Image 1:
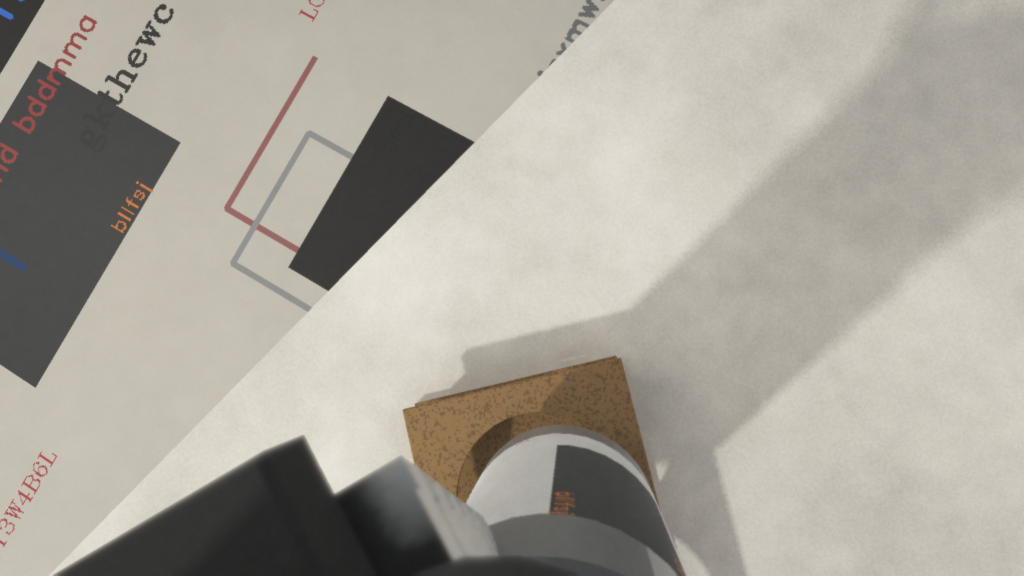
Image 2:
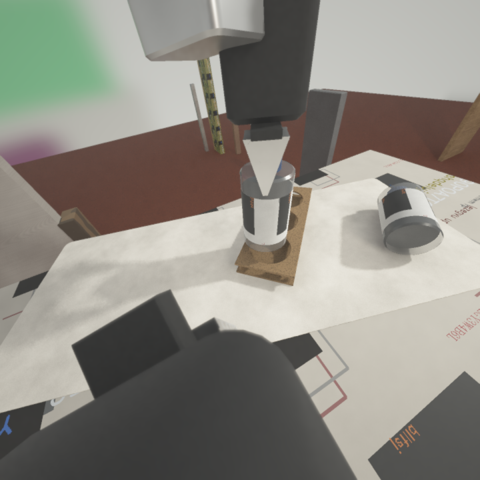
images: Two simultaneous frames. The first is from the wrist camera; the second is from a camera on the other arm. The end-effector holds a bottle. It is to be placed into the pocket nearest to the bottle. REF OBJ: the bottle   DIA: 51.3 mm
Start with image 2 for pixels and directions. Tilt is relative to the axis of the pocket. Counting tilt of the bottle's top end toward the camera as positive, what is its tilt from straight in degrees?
-2°
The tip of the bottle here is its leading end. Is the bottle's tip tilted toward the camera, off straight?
Yes.
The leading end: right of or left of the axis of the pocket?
left
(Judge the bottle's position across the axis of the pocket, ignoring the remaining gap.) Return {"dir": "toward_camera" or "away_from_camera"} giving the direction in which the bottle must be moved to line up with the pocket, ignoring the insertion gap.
{"dir": "toward_camera"}
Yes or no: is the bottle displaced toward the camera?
No
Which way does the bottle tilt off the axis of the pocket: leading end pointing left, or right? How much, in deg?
left, 3°
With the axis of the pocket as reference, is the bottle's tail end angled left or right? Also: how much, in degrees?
right, 3°
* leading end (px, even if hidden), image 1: (563, 514)
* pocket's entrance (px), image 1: (541, 499)
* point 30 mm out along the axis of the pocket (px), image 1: (536, 532)
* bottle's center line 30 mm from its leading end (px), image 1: (560, 561)
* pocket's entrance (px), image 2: (269, 247)
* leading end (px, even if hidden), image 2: (264, 238)
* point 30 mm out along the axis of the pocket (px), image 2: (269, 230)
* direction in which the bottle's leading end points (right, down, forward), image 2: [0.07, 0.72, 0.69]
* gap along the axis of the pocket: 13 mm
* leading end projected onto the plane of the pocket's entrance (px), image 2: (265, 245)
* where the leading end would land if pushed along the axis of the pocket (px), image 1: (563, 500)
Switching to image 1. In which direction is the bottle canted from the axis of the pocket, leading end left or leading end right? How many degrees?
right, 1°
